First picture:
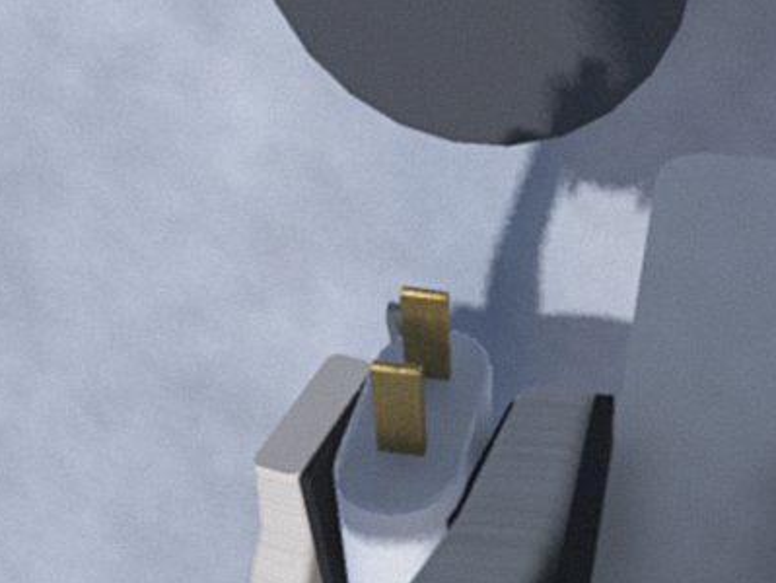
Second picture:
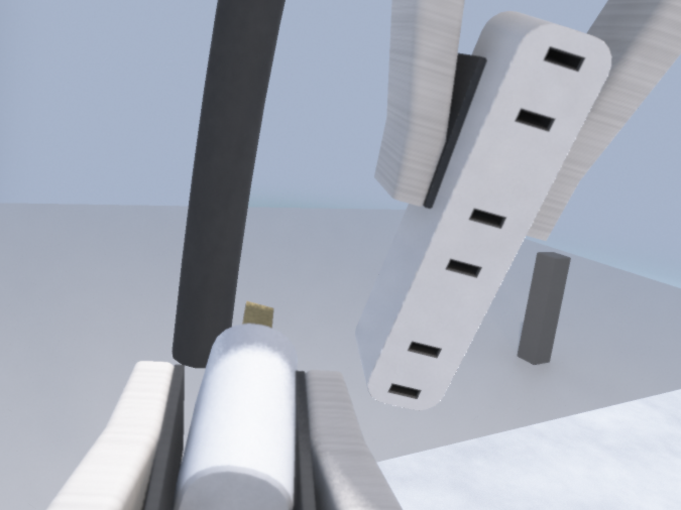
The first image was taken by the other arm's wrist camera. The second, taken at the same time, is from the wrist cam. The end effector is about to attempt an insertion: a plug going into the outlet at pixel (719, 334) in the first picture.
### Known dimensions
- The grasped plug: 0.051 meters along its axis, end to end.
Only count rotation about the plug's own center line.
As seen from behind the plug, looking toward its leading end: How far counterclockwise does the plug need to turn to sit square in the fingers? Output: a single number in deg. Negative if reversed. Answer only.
+12

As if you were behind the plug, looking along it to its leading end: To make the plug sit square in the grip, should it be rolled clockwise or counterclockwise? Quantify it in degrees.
counterclockwise, 12°

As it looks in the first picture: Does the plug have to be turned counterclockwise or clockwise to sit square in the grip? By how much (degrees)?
clockwise, 12°

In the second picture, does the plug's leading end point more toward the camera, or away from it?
away

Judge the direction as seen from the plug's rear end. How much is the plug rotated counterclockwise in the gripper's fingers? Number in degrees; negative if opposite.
-12
